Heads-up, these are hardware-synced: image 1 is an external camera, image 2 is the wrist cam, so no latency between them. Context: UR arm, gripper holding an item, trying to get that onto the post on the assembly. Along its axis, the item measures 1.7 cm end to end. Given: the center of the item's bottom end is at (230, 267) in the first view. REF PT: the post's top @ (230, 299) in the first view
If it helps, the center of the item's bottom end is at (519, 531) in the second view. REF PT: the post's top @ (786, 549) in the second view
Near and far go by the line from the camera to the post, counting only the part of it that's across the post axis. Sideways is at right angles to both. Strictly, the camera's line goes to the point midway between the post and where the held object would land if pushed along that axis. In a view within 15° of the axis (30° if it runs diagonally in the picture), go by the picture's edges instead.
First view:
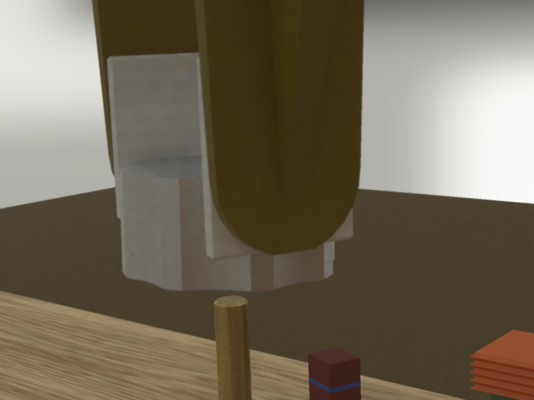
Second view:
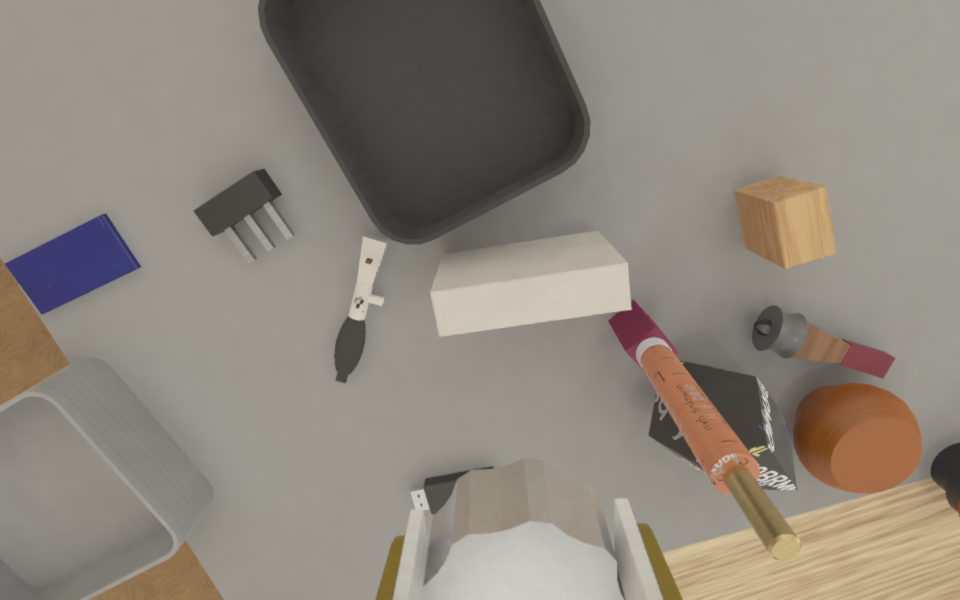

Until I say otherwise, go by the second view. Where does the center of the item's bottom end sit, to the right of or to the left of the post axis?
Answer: Left

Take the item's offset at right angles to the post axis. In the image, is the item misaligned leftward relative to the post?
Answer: Yes

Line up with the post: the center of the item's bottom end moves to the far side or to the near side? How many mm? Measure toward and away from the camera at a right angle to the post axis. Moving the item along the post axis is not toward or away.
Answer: 52.0 mm to the far side

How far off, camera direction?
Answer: 52.0 mm too close to the camera.

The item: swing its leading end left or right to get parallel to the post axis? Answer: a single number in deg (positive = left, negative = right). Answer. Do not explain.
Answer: +0.5

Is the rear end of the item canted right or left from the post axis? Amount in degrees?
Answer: 0.5° left

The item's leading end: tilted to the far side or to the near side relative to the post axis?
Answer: Near side

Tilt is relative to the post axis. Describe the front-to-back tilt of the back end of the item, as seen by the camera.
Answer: Leaning away from the camera

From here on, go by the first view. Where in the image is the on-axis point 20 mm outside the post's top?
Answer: (226, 218)

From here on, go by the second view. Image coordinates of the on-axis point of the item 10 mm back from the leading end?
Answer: (522, 572)

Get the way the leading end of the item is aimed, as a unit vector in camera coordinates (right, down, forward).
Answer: [0.01, -0.34, 0.94]

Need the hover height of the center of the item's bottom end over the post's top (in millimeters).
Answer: 25.7

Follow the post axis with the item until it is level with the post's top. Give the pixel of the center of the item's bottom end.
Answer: (514, 455)

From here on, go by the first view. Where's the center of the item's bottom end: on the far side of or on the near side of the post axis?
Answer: Near side
